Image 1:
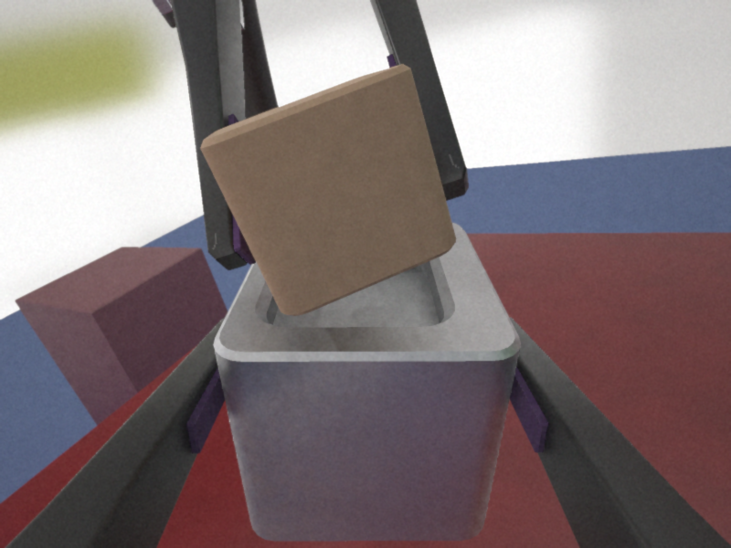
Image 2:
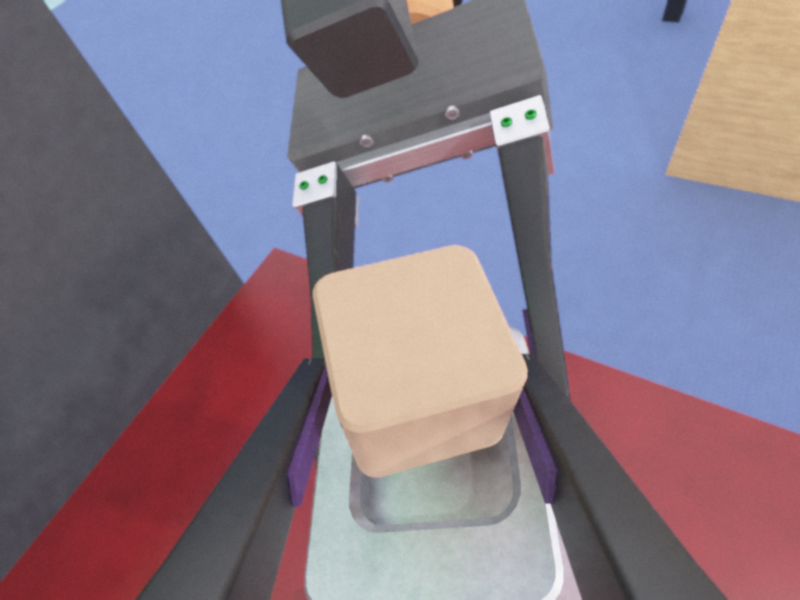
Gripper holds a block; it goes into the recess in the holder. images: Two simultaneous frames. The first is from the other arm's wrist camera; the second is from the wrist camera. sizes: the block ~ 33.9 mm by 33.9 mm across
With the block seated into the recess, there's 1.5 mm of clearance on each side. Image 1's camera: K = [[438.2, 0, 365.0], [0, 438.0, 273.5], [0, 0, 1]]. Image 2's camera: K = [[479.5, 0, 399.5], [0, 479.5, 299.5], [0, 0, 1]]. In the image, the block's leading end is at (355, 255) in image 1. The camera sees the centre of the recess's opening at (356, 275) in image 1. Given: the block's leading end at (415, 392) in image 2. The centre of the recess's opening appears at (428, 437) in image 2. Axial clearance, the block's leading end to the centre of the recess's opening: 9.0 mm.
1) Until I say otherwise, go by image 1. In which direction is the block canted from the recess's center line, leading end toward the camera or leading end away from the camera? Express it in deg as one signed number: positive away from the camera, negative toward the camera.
-3
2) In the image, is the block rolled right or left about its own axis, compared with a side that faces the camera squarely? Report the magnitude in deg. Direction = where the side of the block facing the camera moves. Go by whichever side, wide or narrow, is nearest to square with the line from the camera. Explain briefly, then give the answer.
Across its leading end, its midline runs from (282, 285) to (426, 225)
Square to the camera, that would run from (282, 283) to (428, 227)
So it's rolled about 5° right
Final answer: Right, 5 deg
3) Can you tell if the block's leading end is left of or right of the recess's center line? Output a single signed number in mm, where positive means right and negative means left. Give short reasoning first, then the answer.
Leading end at (355, 255), recess at (356, 275)
Gap along the axis ≈ 9.0 mm
Pushed straight in, it lands at (356, 293)
Its miss has a component of 0.6 px left
Scale that way ≈ 4.5 px/mm
Offset = 0.6 / 4.5 = 0.1 mm
Final answer: -0.1
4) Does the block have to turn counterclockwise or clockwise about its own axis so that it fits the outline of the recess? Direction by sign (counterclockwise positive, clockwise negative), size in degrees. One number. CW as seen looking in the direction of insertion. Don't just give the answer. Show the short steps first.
Across its leading end, its midline runs from (282, 285) to (426, 225)
Matched to the recess, that would run from (283, 277) to (431, 231)
So it's rolled about 15° counterclockwise
Final answer: -15
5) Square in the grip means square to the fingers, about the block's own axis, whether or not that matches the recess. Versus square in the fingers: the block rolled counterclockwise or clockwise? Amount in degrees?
Counterclockwise, 15 deg
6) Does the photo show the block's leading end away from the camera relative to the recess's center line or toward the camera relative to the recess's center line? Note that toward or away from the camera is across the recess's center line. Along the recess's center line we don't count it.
Toward
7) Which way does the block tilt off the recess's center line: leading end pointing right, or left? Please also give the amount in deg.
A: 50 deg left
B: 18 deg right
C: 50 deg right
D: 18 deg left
B
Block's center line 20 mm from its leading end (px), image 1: (319, 161)
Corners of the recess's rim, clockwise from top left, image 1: (288, 242), (426, 242), (450, 320), (259, 321)
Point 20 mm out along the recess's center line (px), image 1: (355, 191)
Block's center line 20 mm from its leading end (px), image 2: (414, 353)
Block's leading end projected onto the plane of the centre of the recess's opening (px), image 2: (427, 407)
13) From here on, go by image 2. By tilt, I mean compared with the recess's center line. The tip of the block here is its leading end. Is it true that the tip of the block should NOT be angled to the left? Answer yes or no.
yes
